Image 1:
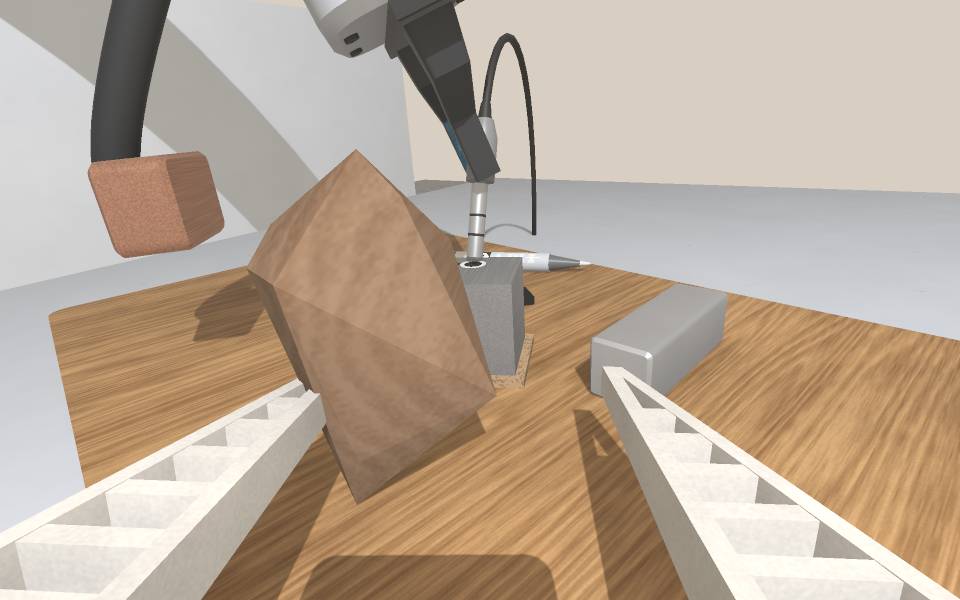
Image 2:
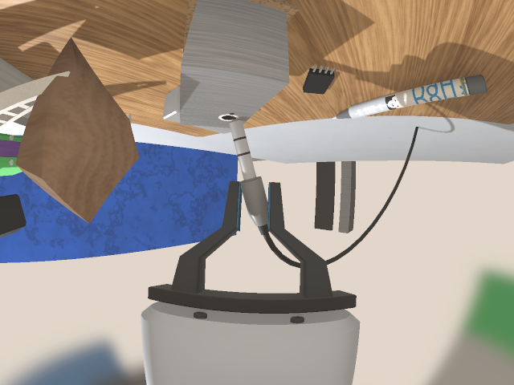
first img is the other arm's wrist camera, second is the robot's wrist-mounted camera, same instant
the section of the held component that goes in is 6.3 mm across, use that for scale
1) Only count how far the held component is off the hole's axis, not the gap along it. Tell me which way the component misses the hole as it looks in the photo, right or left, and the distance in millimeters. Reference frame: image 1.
Right, 1 millimeter
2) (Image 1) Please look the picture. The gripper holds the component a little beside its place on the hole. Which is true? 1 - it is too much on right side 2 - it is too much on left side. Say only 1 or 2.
1
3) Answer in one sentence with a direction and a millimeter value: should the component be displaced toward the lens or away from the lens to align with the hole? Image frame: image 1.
It should be displaced 3 mm toward the lens.
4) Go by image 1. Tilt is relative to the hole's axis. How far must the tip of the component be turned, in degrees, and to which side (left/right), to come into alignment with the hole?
8 degrees, right
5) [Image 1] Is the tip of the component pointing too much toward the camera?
Yes
